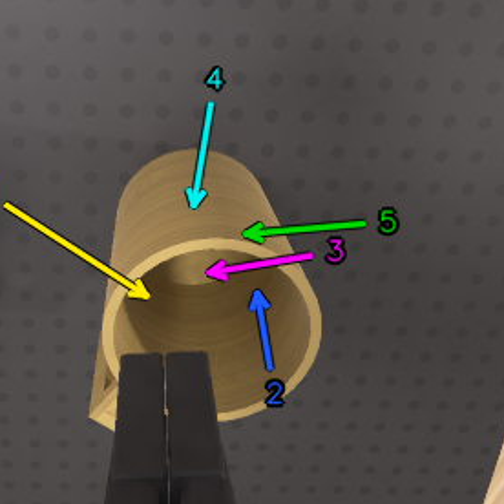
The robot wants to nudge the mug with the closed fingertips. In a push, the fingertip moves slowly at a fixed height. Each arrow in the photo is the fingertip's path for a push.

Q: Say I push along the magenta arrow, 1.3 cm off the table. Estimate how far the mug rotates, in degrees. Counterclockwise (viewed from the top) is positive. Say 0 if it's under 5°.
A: -19
